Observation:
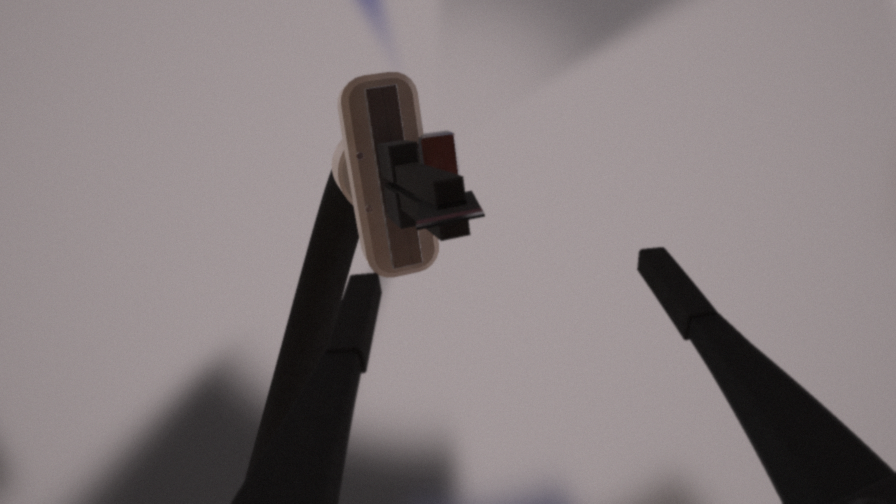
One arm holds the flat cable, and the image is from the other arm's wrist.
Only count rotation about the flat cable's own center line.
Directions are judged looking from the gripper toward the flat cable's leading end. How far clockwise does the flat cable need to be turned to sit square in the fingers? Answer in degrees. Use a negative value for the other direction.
-4
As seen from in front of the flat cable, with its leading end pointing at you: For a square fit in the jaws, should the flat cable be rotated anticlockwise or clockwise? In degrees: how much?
Clockwise, 4°
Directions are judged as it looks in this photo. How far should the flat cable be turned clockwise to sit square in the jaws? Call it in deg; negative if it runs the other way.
4
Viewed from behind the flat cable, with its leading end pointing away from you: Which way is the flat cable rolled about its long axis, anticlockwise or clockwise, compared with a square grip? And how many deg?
Clockwise, 4°
